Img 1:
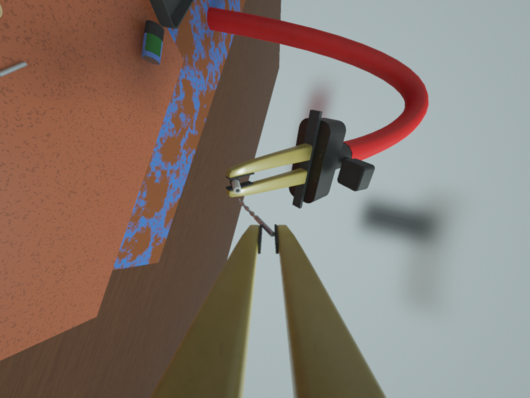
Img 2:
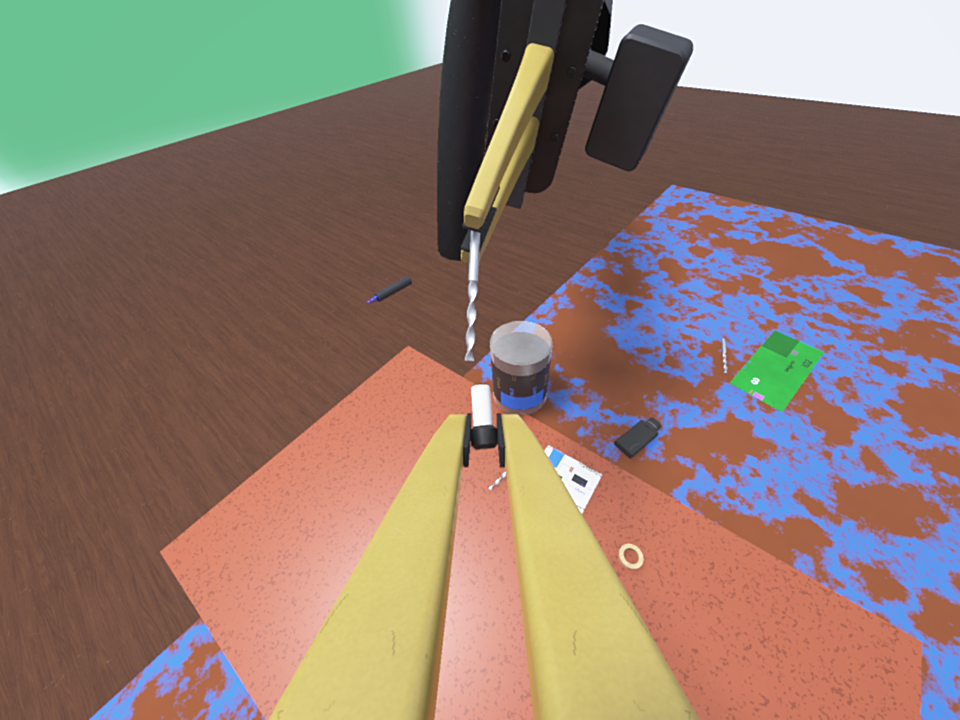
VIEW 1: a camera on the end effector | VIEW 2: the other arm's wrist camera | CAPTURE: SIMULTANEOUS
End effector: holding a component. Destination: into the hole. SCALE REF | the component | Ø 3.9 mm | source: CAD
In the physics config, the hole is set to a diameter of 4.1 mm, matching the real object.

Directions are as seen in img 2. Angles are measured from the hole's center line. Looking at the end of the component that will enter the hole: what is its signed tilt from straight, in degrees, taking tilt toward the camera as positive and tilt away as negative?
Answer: -15.2°
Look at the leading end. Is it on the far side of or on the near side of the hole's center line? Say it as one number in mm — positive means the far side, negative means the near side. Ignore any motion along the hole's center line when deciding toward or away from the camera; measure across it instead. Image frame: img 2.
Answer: -0.2
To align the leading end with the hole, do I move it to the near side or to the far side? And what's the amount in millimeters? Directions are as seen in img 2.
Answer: 0.2 mm to the far side
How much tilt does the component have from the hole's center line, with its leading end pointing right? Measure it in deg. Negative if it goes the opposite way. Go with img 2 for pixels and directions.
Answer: -6.7
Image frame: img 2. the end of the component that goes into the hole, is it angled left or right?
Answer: left
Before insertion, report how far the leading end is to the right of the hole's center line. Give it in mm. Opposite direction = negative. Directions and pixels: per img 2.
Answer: -3.7
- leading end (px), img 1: [239, 200]
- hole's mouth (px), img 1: [237, 190]
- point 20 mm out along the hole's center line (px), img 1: [240, 202]
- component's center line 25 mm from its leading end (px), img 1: [251, 213]
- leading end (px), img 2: [469, 360]
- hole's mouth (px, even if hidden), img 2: [480, 386]
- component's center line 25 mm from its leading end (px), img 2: [472, 298]
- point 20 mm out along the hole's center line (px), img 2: [477, 339]
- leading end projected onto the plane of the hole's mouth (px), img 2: [471, 387]
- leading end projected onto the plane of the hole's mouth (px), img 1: [237, 194]
